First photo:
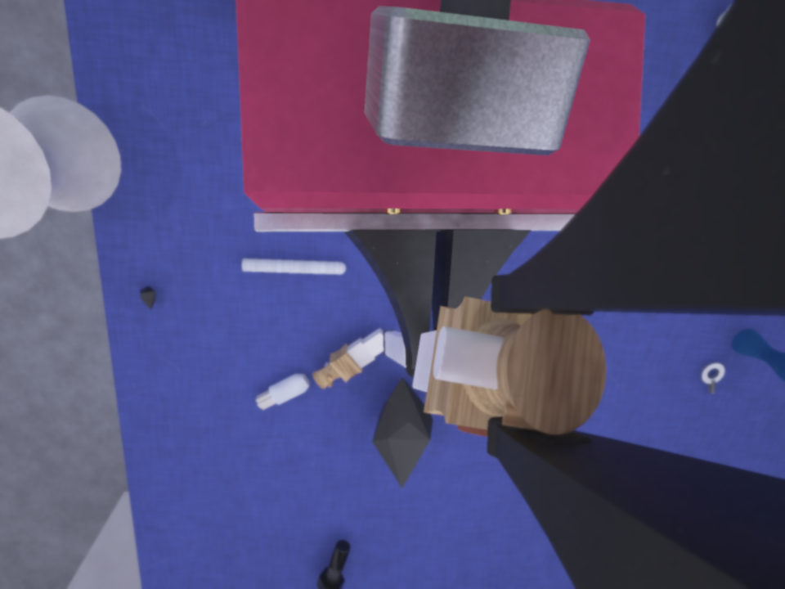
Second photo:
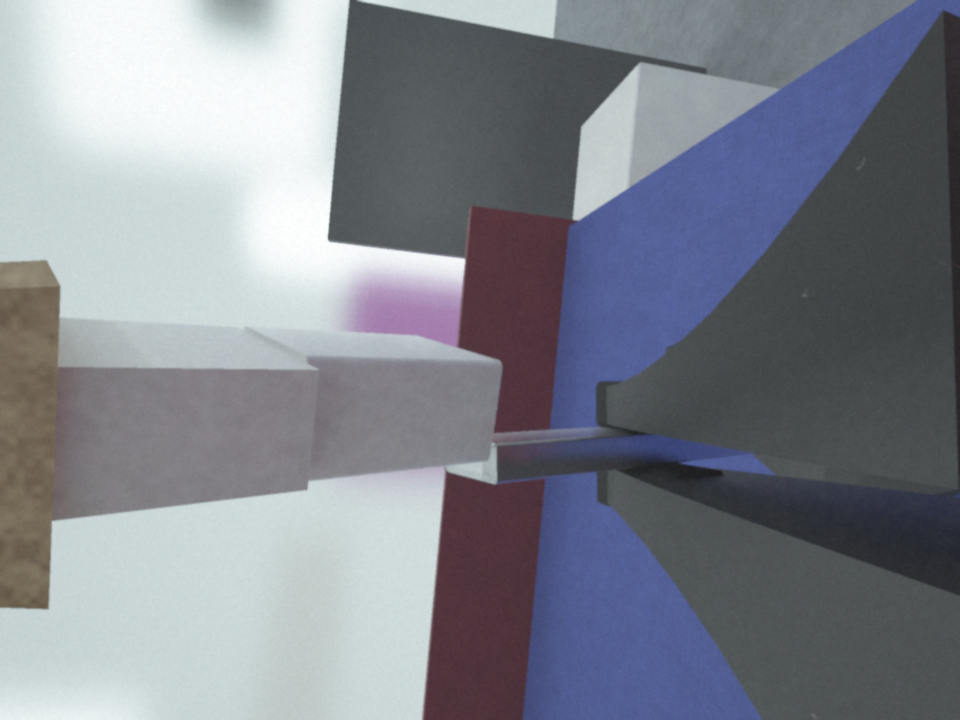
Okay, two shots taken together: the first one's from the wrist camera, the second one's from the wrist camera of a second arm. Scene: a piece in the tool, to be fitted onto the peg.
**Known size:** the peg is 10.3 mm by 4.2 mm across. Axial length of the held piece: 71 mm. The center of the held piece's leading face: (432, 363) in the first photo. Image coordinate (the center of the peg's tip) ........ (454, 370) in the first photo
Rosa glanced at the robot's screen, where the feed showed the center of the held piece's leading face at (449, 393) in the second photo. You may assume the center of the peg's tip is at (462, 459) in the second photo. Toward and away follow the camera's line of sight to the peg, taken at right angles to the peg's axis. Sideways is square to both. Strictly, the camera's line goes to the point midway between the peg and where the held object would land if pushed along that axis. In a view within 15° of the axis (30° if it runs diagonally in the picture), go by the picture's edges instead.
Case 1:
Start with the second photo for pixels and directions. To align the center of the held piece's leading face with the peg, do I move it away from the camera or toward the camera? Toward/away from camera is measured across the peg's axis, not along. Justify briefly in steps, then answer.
The second photo: leading end at (449, 393), peg at (462, 459)
The first photo: leading end at (432, 363), peg at (454, 370)
Let g be the gap along the axis, d the offset away from the second photo's camera, and s the offset downward in the second photo
s ≈ -7.0 mm
In the second photo it looks 0.7 mm out along the axis: 0.86 g + 0.51 d + 0.03 s = 0.7
In the first photo it looks 0.4 mm across the axis (down is positive): 0.86 d - 0.51 s = 0.4
Solving: g = 3.2 mm, d = -3.7 mm
Answer: away

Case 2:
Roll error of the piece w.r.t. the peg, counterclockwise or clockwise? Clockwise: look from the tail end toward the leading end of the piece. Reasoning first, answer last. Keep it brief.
Across its leading end, its midline runs from (444, 438) to (456, 346)
Matched to the peg, that would run from (449, 440) to (449, 346)
So it's rolled about 13° clockwise
Answer: clockwise

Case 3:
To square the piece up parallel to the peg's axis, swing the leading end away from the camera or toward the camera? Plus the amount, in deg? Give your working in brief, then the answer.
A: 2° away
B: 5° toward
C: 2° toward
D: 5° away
If it were straight, the piece would be seen about 60° from end-on
It's seen about 55° from end-on
Its tail end leans 60 - 55 = 5° toward the camera, so its leading end points away from the camera
Answer: B

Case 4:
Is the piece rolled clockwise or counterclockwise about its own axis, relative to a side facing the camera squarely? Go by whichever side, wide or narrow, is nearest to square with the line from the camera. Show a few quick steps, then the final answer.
Across its leading end, its midline runs from (444, 438) to (456, 346)
Square to the camera, that would run from (450, 440) to (449, 346)
So it's rolled about 14° clockwise
Answer: clockwise

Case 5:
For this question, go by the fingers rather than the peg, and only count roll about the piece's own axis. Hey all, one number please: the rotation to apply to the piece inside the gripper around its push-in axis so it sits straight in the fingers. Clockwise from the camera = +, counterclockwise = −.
-9°

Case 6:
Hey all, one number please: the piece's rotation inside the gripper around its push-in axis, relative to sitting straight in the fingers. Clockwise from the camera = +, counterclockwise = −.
9°

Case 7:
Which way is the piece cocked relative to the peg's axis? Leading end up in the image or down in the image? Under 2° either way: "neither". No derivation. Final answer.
neither

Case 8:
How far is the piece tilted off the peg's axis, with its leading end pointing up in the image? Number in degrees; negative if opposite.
1

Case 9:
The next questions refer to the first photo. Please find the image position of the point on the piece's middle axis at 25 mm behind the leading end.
(459, 364)

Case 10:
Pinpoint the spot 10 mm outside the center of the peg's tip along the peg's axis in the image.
(465, 375)

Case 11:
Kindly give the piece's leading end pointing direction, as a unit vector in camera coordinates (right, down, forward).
[-0.17, 0.13, 0.98]

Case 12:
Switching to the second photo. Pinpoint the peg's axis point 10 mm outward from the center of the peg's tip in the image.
(376, 466)

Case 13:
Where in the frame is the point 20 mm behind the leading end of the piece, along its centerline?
(249, 396)

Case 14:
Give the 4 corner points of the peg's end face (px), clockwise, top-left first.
(441, 440), (485, 448), (485, 480), (441, 469)

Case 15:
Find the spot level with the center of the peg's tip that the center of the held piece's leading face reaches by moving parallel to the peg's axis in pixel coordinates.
(477, 392)

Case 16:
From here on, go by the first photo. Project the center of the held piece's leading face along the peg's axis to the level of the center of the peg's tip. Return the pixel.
(430, 361)
